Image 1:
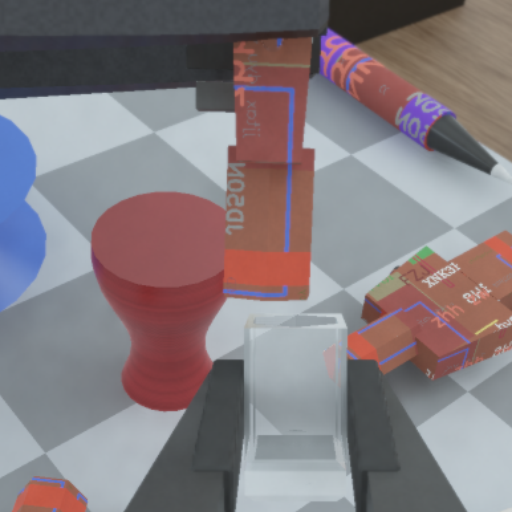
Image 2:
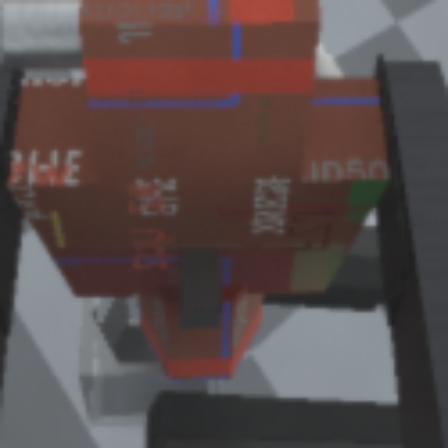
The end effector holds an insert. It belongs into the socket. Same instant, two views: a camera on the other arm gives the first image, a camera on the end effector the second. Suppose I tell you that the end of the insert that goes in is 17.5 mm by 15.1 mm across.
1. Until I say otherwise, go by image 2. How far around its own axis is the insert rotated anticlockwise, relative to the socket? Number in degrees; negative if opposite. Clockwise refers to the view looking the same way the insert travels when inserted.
0

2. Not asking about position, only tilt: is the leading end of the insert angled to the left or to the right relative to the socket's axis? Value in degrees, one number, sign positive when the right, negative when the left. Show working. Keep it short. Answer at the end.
Leading end at (200,330)
50 mm back along its center line: (200,151)
If it were straight, that would be at (200,166)
The difference has a component of 0.8 px to the right
At about 8.71 px/mm, that's 0.8 / 8.71 = 0.1 mm
Its tail end leans asin(0.1 / 50) = 0° that way
=> 0

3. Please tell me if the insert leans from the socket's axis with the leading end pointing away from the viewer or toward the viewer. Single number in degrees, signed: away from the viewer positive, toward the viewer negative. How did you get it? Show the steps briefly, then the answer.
Leading end at (200,330)
50 mm back along its center line: (200,151)
If it were straight, that would be at (200,166)
The difference has a component of 14.9 px away from the viewer
At about 7.81 px/mm, that's 14.9 / 7.81 = 1.9 mm
Its tail end leans asin(1.9 / 50) = 2° that way, so its leading end points toward the viewer
=> -2

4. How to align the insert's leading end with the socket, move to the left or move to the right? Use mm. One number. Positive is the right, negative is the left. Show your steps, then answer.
Leading end at (200,330), socket at (150,311)
Gap along the axis ≈ 5.4 mm
Pushed straight in, it lands at (200,344)
Its miss has a component of 48.3 px to the right
Scale that way ≈ 6.6 px/mm
Offset = 48.3 / 6.6 = 7.3 mm
=> -7.3

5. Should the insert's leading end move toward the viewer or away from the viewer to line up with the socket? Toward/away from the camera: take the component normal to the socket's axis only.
away

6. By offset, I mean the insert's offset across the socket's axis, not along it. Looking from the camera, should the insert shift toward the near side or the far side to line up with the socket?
Far side
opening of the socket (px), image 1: (295,320)
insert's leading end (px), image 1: (266,296)
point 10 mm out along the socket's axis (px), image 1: (295,267)
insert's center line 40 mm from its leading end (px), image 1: (274,71)
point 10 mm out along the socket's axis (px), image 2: (148,285)
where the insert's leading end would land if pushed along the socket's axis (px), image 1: (267,326)
